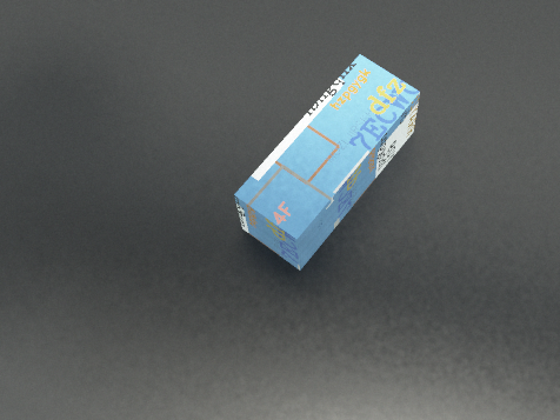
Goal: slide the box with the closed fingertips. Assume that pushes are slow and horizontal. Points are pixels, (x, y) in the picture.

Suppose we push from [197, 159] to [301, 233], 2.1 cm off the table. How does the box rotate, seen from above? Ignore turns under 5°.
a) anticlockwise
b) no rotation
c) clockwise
a
